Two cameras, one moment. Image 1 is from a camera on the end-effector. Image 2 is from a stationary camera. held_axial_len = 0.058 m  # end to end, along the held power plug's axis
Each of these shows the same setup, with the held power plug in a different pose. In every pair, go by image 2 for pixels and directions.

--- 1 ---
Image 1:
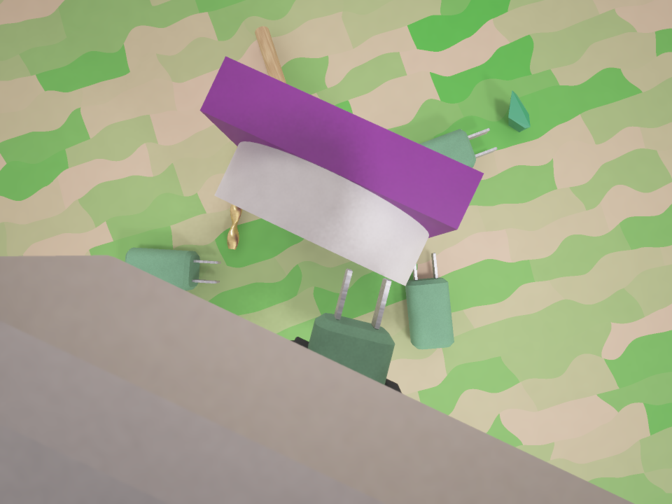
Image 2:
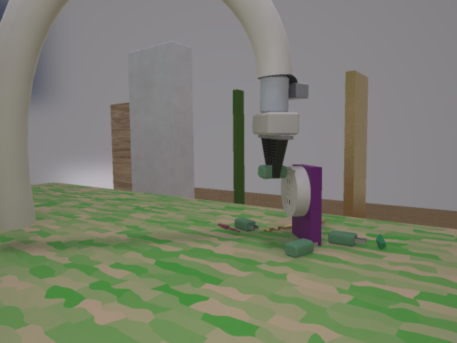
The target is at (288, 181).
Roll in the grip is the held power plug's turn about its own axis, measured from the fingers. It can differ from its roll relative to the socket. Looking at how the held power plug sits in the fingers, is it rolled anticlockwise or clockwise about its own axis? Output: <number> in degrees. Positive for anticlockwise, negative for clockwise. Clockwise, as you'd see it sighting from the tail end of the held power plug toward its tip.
-5

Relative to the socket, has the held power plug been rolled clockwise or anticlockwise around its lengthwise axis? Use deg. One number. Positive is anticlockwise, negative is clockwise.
-8

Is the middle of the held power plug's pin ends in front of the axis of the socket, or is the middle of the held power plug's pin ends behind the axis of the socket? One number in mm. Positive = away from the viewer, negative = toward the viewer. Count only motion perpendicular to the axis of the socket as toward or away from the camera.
-28

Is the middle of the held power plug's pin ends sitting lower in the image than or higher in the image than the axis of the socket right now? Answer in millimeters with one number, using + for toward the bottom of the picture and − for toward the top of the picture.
-17

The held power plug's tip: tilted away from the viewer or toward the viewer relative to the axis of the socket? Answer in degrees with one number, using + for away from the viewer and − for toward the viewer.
11

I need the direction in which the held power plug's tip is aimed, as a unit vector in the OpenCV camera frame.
[0.94, -0.02, 0.34]

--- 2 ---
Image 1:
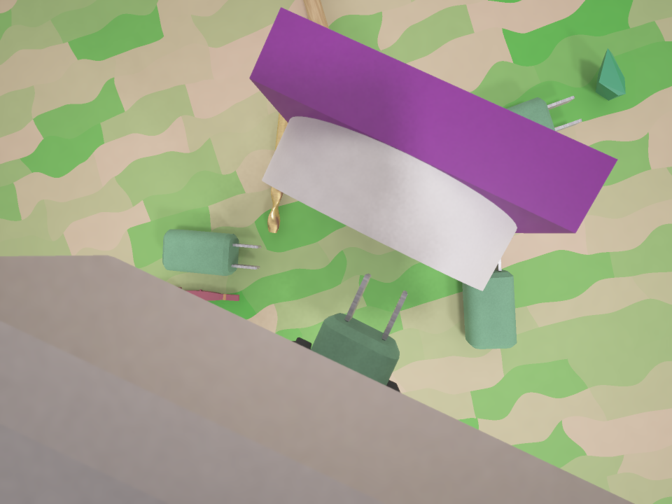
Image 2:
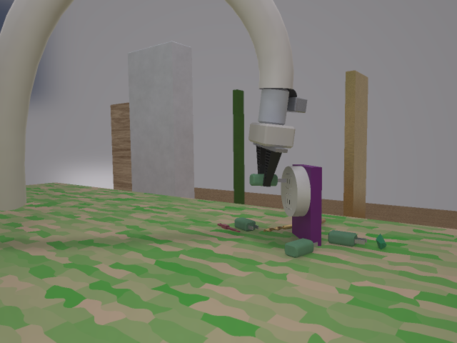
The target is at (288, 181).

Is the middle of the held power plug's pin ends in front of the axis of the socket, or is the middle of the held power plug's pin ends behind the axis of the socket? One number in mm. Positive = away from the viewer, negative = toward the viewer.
-13

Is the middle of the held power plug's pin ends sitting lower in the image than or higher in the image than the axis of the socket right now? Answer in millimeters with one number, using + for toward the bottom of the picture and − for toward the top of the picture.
-1

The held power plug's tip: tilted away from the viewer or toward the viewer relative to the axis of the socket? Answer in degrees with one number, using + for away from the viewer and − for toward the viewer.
3

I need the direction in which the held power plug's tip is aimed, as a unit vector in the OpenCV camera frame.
[0.98, 0.03, 0.20]

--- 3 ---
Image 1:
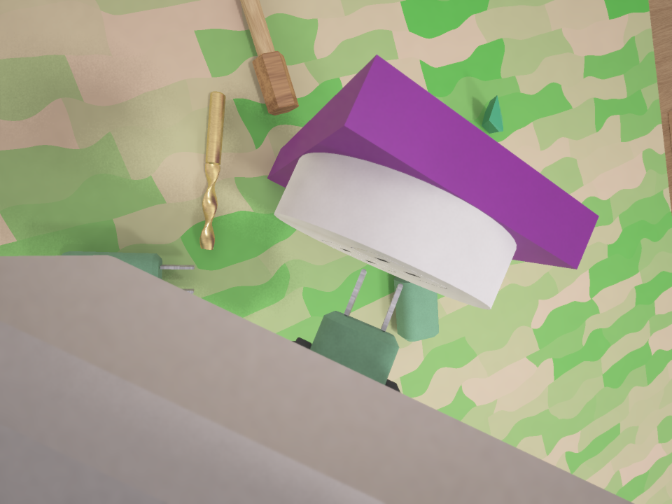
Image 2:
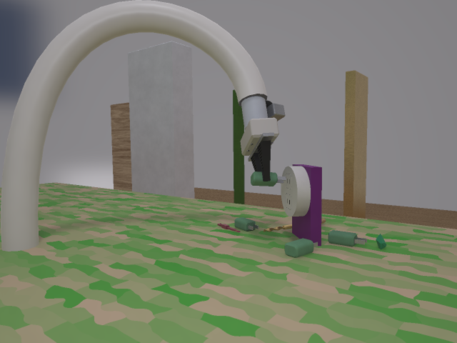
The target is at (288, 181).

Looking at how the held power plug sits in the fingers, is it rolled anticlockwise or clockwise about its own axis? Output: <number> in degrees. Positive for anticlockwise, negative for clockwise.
9

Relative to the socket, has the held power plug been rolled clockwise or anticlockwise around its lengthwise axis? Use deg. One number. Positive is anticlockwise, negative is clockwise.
29

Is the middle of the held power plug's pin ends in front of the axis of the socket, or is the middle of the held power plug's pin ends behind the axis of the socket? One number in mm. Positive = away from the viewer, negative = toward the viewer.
4

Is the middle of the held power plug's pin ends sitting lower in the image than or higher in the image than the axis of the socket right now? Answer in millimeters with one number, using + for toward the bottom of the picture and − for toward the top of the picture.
-2

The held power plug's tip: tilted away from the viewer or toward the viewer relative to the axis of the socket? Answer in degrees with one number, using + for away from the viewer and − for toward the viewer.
1

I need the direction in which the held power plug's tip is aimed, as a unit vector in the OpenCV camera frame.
[0.99, 0.04, 0.17]

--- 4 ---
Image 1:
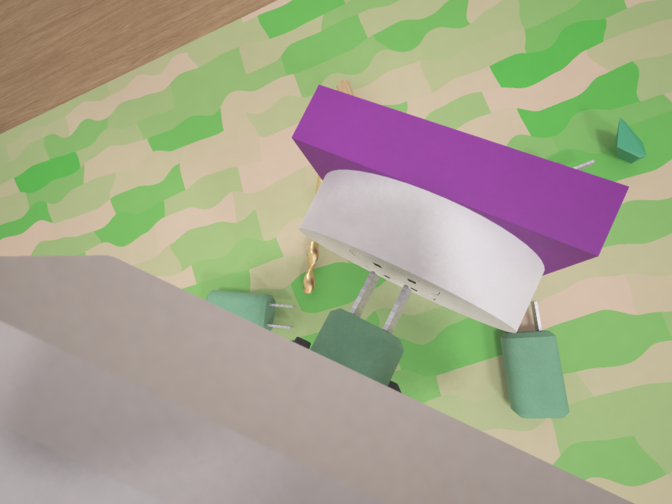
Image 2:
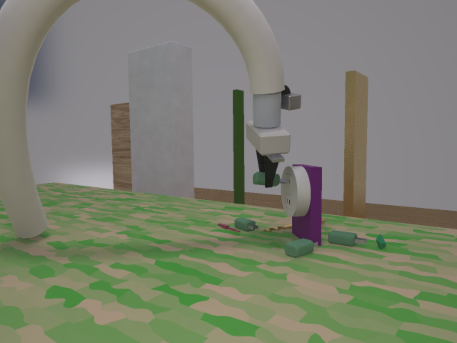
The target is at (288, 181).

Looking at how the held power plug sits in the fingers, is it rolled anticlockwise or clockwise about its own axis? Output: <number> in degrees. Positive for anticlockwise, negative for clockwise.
30

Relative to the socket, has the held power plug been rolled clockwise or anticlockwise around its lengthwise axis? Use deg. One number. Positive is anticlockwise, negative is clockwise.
14

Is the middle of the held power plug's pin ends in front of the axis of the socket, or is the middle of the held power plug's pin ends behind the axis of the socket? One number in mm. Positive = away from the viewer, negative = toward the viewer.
0

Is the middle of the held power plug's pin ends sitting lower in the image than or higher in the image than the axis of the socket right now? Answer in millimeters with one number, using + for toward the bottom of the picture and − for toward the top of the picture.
0

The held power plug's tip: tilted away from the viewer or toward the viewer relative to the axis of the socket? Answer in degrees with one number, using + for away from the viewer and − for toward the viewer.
1

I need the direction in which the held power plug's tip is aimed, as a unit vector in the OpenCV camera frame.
[0.98, 0.10, 0.17]

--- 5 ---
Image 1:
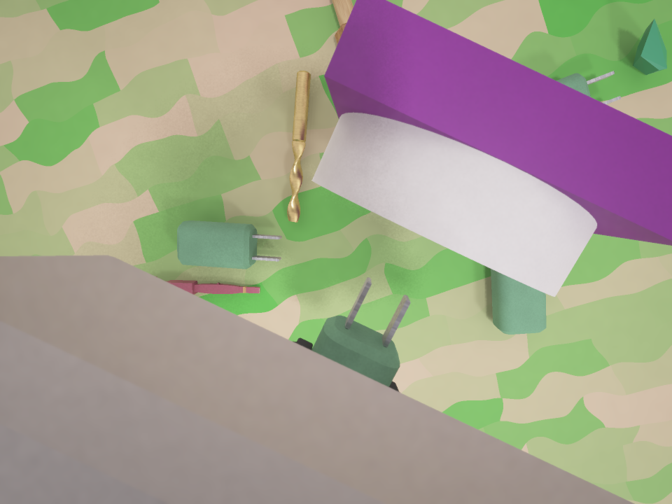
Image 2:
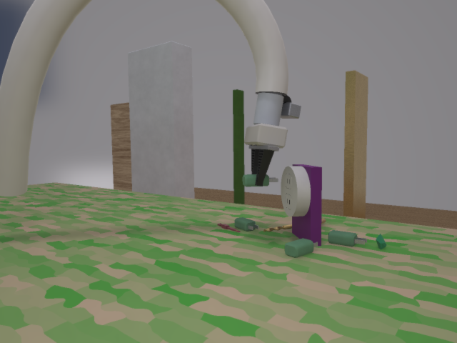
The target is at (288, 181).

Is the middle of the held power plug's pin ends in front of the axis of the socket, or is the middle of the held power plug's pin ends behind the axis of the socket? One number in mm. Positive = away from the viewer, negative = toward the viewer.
5

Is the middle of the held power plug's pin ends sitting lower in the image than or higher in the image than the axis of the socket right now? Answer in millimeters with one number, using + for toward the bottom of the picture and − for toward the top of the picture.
-3

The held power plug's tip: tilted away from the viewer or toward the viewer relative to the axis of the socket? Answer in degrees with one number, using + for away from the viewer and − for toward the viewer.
0

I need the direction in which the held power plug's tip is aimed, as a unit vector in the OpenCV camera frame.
[0.99, -0.02, 0.16]
